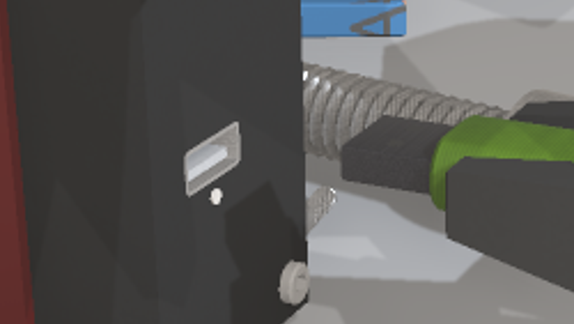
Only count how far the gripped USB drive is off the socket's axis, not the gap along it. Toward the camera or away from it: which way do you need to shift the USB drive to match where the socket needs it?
Away
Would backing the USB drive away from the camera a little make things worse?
No
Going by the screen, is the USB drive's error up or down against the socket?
The error is up on the screen.
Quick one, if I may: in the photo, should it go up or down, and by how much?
Down, 4.5 mm
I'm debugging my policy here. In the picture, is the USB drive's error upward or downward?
Upward
